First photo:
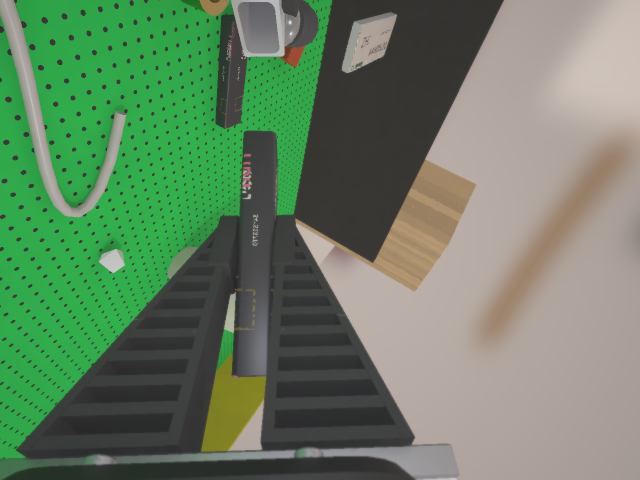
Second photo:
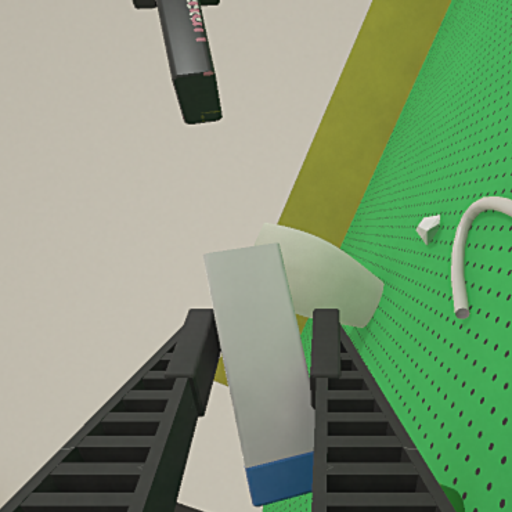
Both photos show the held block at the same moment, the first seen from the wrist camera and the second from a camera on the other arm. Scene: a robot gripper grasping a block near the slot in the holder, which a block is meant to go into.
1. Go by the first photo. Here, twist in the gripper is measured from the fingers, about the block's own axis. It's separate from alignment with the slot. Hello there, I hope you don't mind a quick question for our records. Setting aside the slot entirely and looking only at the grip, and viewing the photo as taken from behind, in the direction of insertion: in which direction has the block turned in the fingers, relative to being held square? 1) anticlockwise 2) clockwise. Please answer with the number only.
2
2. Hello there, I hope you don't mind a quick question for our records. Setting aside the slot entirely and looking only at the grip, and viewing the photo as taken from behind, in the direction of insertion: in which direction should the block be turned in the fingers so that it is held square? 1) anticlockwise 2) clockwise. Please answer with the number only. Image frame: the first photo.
1
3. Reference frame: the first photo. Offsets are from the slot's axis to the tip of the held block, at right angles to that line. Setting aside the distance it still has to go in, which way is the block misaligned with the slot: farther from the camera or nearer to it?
Farther
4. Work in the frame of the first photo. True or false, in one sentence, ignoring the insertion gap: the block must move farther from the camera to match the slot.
False, it must not move farther from the camera.
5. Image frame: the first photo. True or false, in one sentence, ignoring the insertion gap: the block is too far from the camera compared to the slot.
True, it is too far from the camera.
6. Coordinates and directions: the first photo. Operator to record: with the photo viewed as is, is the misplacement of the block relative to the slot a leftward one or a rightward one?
Rightward
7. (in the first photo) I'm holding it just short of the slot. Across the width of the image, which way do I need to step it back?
To the left.
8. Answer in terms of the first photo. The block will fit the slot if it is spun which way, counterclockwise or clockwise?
counterclockwise
